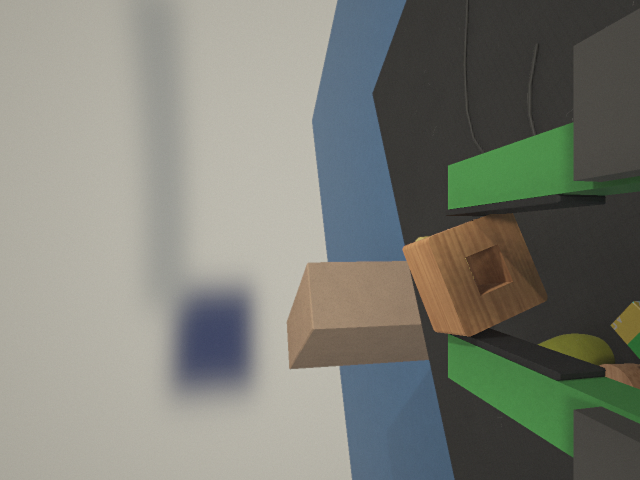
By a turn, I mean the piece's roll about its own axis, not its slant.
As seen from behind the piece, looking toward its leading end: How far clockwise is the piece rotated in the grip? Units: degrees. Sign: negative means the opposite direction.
-19.0

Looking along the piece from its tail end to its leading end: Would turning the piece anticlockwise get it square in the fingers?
No

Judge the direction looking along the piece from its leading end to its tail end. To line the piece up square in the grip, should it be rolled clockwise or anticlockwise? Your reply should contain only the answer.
Anticlockwise

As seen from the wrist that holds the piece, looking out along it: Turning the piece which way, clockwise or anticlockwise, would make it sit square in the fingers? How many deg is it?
Clockwise, 19.0°
